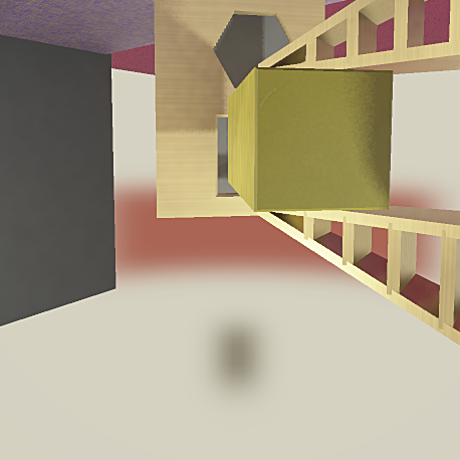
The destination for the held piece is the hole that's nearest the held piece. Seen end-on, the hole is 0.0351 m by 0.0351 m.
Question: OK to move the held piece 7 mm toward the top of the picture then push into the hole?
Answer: Not yet. That move goes the wrong way. Move the held piece 7 mm toward the bottom of the picture. Then push it straight in.
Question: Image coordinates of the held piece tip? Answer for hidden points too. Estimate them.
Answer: [268, 140]
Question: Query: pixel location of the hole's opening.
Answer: [255, 155]
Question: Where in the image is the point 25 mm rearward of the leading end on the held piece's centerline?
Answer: [282, 140]
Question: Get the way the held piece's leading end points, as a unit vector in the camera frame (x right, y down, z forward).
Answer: [-0.13, -0.07, 0.99]
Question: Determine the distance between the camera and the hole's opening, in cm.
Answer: 18.6 cm
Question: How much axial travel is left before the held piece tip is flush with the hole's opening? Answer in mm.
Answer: Hard to tell from nearly end-on: about 24 to 43 mm. A look from the side would settle it.
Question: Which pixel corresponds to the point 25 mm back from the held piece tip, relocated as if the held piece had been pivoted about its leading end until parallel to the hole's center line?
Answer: [284, 140]
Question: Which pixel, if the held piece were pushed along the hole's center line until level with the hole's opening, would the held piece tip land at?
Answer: [253, 140]
